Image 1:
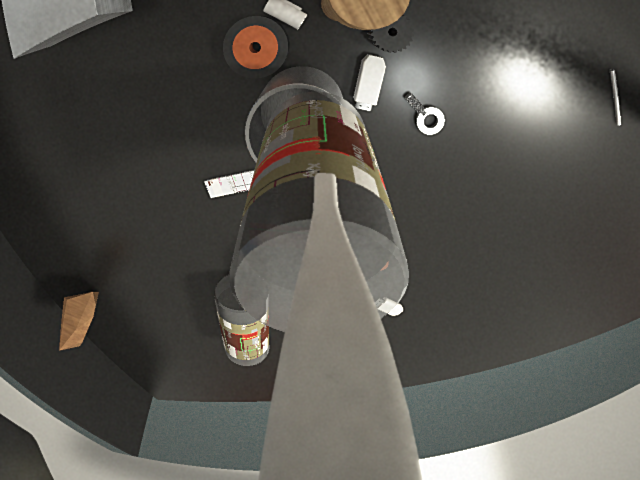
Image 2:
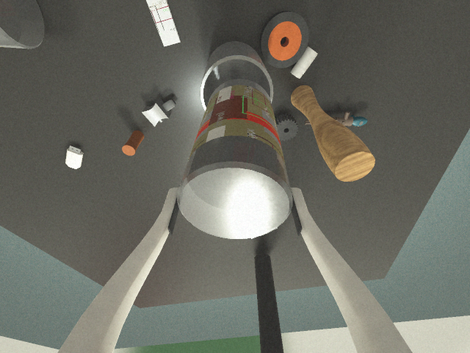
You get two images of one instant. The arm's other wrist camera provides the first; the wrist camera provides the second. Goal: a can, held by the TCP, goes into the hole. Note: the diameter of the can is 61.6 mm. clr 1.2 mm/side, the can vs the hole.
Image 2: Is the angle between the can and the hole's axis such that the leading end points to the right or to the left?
Right

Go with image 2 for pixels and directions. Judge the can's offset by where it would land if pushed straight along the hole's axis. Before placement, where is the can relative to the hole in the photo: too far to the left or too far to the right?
It's too far to the right.

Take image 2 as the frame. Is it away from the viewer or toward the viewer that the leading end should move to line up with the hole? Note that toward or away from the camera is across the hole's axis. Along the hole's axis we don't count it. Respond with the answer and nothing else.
Toward

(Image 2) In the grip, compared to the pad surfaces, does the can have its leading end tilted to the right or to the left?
Right
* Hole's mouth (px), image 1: [297, 135]
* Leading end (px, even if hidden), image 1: [315, 137]
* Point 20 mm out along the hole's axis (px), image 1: [296, 147]
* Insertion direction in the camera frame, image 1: [-0.01, -0.63, 0.78]
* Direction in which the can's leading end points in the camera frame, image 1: [-0.02, -0.68, 0.73]
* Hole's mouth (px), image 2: [236, 96]
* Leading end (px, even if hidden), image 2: [239, 112]
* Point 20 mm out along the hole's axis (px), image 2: [237, 105]
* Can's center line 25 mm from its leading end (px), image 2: [239, 124]
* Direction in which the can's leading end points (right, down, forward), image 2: [0.04, -0.67, 0.74]
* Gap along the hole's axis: 8.5 mm
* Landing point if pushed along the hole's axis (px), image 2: [239, 108]
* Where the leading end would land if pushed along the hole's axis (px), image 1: [315, 132]
